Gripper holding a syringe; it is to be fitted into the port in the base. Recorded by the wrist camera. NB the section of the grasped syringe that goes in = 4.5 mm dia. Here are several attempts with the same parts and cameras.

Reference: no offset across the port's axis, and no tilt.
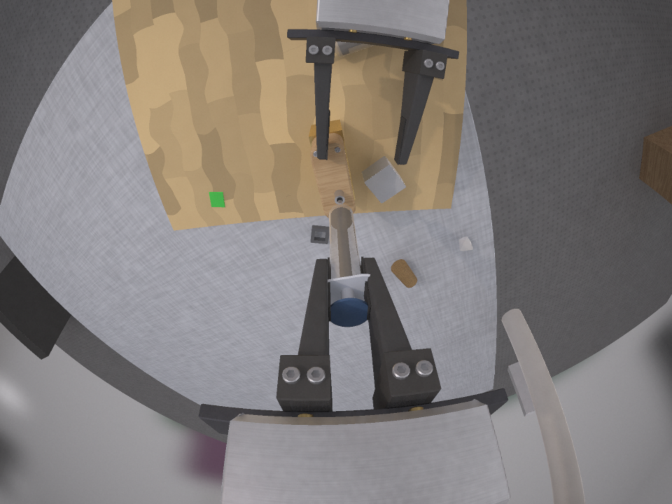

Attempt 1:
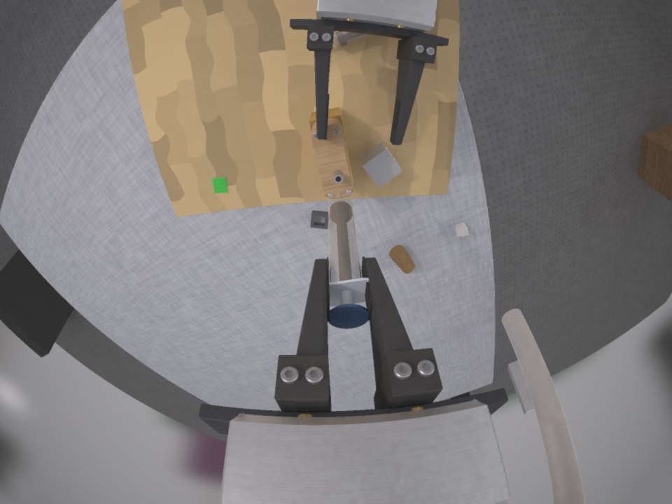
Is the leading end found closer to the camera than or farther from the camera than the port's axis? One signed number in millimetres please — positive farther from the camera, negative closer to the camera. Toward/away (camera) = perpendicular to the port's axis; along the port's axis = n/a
2.1

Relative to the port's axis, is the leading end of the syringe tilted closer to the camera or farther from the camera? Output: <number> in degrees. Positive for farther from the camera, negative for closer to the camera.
-6
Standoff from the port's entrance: 22.5 mm

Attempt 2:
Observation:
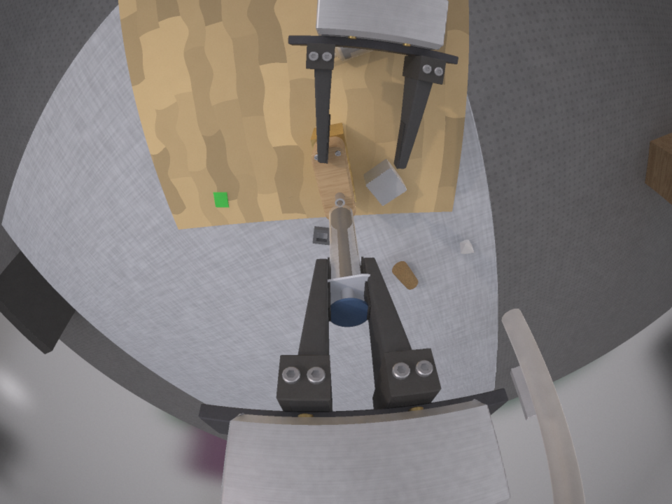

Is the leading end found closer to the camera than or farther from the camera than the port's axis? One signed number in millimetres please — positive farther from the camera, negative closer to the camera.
-4.0

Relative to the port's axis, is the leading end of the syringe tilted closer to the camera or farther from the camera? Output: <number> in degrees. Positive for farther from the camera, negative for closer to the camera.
0

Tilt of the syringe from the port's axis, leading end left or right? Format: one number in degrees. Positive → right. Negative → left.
-1
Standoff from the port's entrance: 6.0 mm

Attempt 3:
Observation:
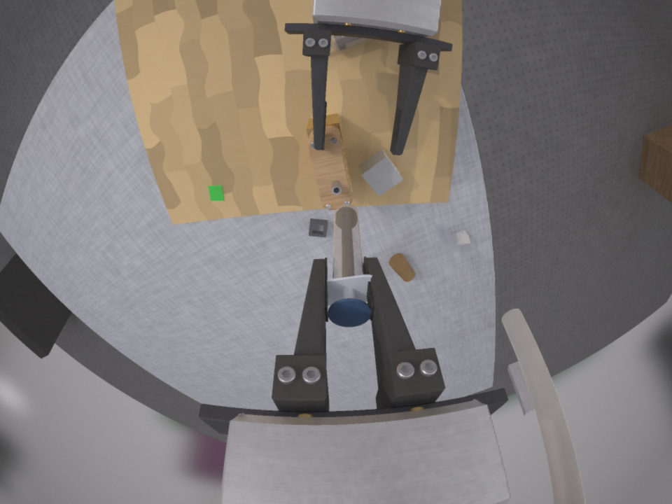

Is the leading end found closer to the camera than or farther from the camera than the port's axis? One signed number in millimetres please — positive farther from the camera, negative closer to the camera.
5.3

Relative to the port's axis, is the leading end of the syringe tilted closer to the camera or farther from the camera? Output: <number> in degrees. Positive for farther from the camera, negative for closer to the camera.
0

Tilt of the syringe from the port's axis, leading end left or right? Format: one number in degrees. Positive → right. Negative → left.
2
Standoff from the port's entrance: 10.4 mm

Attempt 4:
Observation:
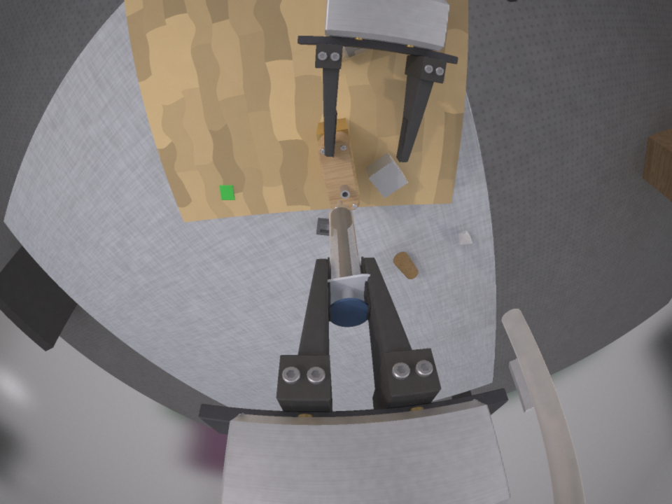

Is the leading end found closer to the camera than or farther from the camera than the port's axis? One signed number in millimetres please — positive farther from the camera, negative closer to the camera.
-4.2

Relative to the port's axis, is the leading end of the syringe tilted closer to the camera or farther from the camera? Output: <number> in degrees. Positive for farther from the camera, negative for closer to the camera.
1

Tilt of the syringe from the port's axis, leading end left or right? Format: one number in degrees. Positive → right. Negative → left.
-1
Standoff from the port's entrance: 19.6 mm

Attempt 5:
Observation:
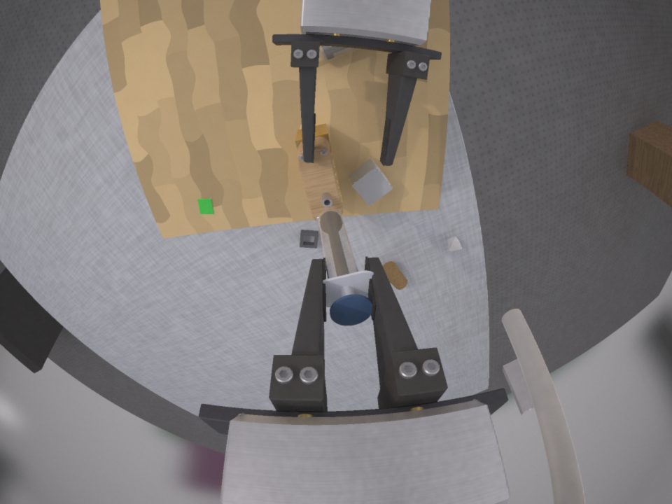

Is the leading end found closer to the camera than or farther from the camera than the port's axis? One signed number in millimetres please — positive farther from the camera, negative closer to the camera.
1.5

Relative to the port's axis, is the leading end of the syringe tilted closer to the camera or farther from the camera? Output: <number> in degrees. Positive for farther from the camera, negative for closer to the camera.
1

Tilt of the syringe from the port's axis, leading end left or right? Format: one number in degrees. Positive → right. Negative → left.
-3
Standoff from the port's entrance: 4.6 mm

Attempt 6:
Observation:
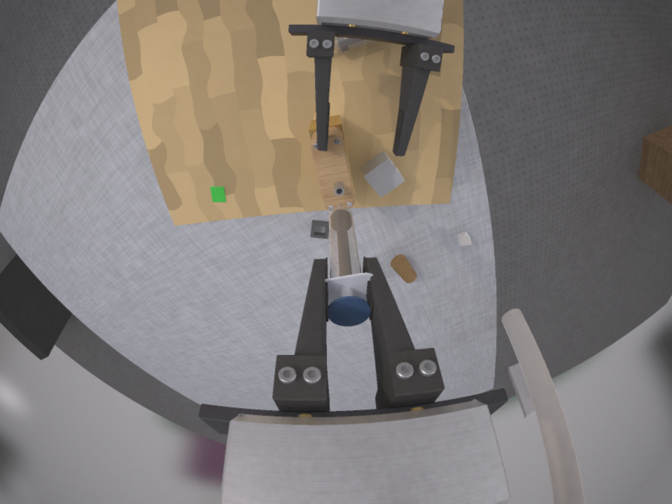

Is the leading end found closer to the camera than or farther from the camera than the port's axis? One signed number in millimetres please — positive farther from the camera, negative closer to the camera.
6.7

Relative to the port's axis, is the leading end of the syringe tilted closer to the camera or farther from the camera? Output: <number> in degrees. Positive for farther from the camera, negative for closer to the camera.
1

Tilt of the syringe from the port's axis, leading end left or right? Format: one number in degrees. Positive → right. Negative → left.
0
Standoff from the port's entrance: 10.5 mm
